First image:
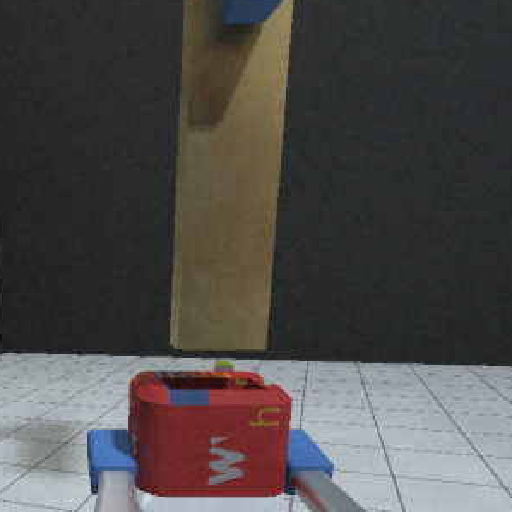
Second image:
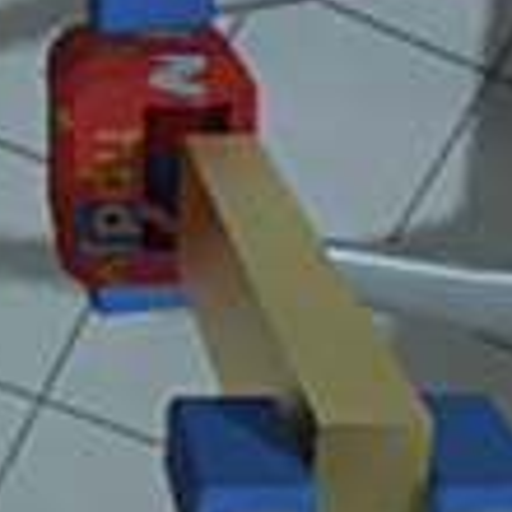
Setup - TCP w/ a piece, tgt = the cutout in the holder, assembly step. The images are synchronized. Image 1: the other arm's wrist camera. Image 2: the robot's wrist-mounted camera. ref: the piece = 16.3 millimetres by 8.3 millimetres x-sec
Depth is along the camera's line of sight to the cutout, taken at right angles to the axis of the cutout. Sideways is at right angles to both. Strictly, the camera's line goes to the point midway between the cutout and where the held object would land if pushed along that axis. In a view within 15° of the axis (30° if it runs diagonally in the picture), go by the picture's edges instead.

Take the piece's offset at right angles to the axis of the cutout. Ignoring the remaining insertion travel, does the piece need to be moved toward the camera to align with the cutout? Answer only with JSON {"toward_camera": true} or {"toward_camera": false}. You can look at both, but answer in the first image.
{"toward_camera": false}
